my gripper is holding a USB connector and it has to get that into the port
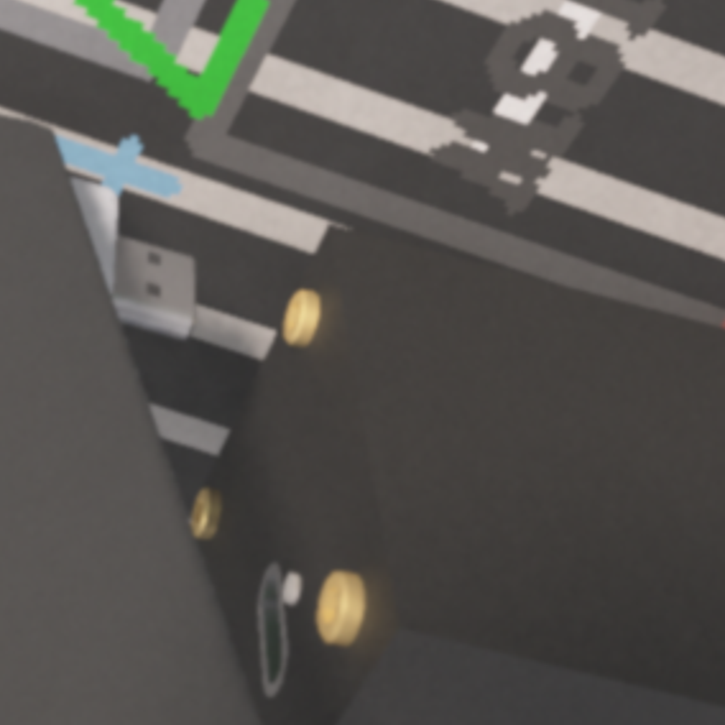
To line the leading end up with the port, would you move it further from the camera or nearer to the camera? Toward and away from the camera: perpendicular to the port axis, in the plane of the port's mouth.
nearer
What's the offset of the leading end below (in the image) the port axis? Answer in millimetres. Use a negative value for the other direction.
-21
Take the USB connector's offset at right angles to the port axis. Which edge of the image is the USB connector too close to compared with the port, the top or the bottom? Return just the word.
top
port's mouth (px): (272, 627)
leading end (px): (190, 298)
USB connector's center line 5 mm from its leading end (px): (127, 280)
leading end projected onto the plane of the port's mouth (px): (316, 330)
